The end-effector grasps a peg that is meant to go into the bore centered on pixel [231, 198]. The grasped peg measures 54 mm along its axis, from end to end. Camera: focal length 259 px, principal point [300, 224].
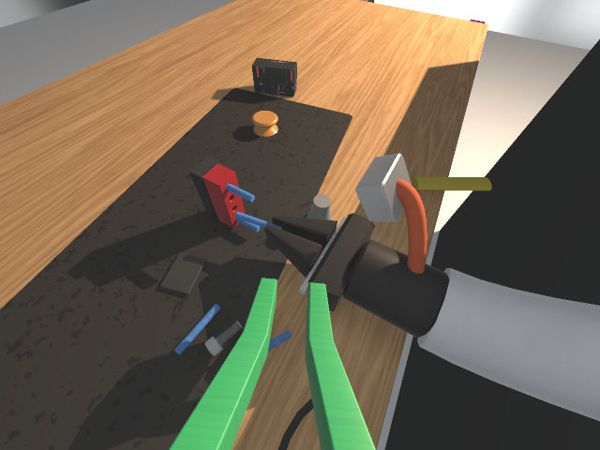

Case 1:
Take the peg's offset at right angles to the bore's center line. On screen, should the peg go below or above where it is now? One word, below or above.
above
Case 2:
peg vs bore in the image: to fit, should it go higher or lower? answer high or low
high
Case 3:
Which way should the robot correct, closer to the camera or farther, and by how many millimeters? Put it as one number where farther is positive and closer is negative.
-4 mm
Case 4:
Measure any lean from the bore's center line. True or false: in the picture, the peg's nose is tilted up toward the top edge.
False
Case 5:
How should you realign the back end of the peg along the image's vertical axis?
Tilt it down
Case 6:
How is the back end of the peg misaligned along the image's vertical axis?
Tilted up
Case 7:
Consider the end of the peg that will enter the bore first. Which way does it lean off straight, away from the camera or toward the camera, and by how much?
Toward the camera, 8°
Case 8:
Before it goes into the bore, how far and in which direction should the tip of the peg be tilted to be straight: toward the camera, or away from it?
8° away from the camera
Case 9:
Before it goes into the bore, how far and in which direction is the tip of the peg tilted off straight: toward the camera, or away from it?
8° toward the camera
